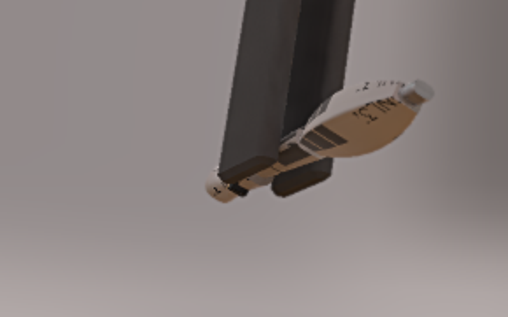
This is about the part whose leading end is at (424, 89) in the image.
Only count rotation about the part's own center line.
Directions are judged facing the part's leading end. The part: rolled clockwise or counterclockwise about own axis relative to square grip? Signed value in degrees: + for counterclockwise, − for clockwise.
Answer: -17
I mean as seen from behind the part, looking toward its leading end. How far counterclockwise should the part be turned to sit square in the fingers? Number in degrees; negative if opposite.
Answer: -17
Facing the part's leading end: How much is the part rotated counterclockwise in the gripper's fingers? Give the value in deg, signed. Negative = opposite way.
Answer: -17
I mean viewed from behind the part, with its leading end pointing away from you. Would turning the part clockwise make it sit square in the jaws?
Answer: yes
